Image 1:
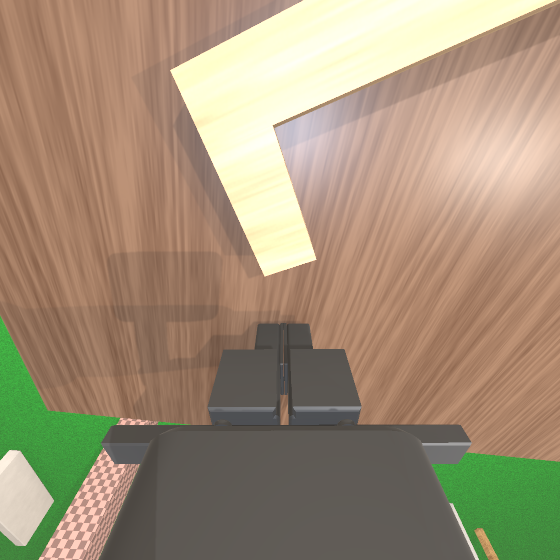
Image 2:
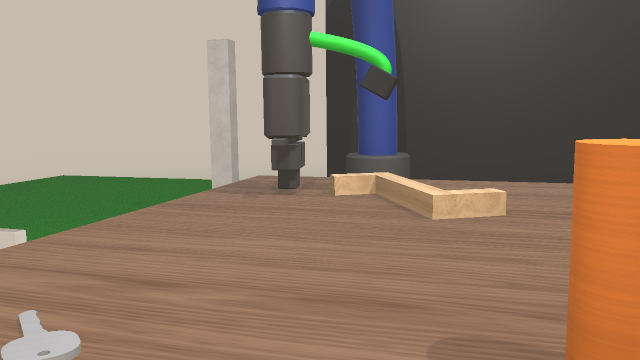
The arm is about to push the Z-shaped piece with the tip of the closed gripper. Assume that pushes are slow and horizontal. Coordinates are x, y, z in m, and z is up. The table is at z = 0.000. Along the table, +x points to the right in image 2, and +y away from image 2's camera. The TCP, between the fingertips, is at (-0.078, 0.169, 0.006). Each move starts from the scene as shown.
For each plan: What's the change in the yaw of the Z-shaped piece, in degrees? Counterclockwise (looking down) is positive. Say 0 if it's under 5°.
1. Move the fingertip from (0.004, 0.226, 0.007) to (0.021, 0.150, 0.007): 0
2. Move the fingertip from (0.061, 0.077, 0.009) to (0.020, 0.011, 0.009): -32
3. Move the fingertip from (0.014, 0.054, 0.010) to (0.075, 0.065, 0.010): 33
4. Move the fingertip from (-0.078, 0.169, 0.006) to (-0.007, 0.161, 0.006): -15
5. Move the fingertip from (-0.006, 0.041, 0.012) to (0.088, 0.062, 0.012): 37
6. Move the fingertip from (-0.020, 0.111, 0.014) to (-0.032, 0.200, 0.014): -19
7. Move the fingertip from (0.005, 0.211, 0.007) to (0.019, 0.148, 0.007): 0
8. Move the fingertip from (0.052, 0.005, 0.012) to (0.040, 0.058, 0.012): 0
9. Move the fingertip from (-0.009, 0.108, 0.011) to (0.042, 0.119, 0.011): -20
